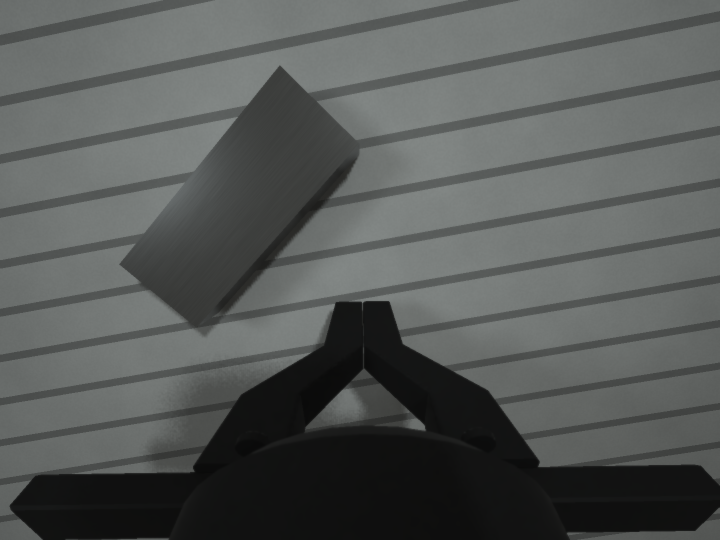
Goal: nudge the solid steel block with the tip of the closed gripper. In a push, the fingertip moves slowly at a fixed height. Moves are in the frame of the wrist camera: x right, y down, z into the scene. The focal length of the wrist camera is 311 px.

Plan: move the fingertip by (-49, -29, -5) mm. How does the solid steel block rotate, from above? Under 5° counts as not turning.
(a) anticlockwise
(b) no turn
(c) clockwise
c

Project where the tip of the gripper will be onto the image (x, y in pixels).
(222, 231)

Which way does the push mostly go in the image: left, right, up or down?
left

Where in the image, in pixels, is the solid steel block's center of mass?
(244, 206)

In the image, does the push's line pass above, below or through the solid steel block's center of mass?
Below it

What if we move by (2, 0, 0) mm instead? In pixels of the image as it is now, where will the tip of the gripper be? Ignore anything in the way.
(369, 313)

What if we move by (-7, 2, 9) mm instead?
(345, 314)

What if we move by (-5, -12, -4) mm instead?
(347, 282)

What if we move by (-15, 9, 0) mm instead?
(321, 338)
